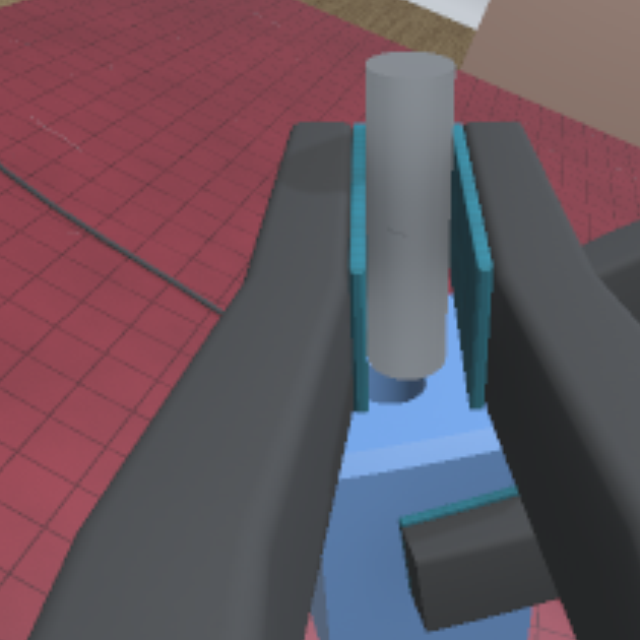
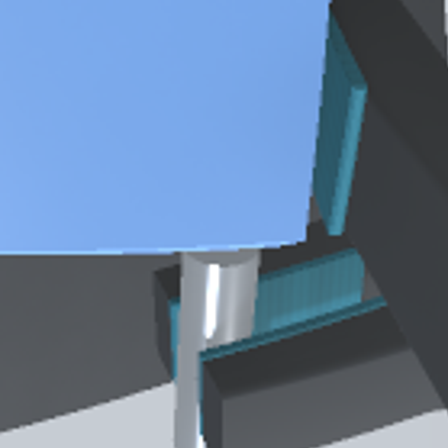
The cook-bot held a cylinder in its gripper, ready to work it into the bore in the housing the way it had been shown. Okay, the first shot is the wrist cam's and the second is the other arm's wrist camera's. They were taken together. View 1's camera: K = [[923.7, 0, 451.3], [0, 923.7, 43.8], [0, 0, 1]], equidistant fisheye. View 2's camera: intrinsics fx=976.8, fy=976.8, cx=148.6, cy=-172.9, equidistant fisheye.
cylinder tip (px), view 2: (221, 243)
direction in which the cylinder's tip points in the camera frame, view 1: [-0.03, 0.96, 0.28]
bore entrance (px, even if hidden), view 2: (135, 169)
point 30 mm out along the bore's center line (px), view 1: (389, 187)
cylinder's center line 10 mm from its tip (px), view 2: (217, 303)
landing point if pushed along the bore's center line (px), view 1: (406, 429)
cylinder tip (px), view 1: (406, 356)
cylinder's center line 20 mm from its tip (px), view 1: (408, 212)
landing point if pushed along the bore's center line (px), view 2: (227, 163)
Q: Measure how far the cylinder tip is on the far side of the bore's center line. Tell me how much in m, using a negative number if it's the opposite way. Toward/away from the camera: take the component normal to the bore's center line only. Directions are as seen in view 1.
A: -0.0105
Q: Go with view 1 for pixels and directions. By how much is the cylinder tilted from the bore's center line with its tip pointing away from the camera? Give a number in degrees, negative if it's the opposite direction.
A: 0.0
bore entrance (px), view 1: (389, 381)
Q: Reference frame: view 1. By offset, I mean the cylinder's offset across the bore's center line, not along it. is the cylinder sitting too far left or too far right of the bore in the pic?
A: too far right
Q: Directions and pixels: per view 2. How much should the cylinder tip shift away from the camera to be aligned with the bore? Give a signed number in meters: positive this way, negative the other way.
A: -0.0020
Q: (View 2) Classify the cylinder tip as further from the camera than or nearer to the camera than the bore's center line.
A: further
